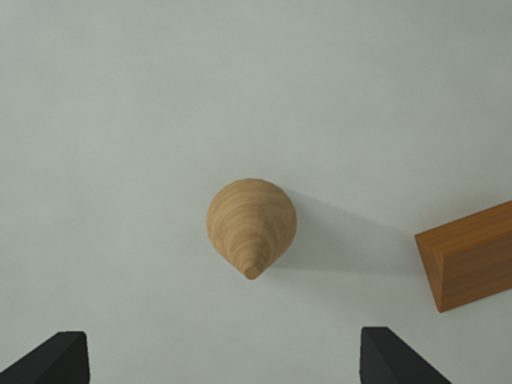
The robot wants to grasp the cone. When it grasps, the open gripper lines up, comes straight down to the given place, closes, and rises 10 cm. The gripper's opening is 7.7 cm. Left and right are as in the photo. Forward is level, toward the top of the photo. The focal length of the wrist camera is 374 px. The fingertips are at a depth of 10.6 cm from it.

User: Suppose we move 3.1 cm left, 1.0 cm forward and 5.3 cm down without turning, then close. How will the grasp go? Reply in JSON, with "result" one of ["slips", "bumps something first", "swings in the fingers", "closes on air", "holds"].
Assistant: {"result": "bumps something first"}
